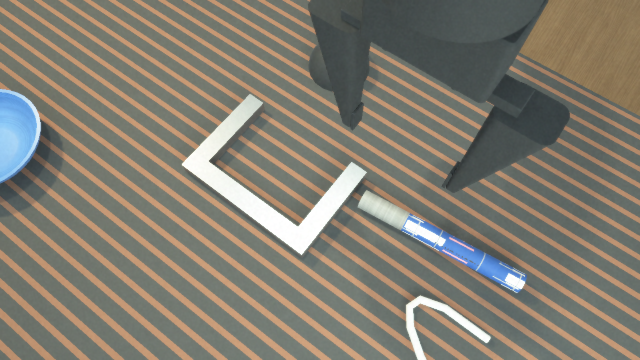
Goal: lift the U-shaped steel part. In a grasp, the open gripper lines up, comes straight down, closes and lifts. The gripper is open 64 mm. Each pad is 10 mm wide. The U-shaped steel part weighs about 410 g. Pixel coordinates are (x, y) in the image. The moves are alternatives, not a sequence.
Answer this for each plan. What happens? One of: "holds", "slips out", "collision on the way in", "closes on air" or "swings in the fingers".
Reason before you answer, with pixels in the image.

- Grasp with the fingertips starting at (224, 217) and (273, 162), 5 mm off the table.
Way in: clear.
The fingers overlap it by 7 mm from their tips.
Width at the pads: 15 mm
Once gripped, the pads press on it head-on.
Weight: about 410 g
Center of mass: (264, 182), 26 mm horizontally from the middle of where it's gripped
The pads can hold that.
Answer: holds

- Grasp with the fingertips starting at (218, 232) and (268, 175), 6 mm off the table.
Way in: clear.
The fingers overlap it by 6 mm from their tips.
Width at the pads: 15 mm
Once gripped, the pads press on it head-on.
Weight: about 410 g
Center of mass: (264, 182), 24 mm horizontally from the middle of where it's gripped
The pads can hold that.
Answer: holds
